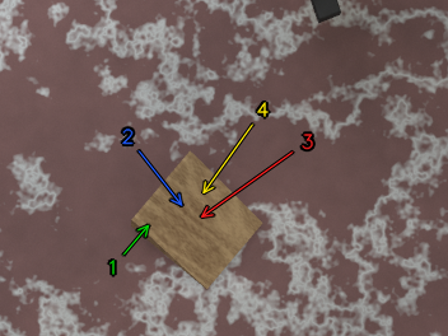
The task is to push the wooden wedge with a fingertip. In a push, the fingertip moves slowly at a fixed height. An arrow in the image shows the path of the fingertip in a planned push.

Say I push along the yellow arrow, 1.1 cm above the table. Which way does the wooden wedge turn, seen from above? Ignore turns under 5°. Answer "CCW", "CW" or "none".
none
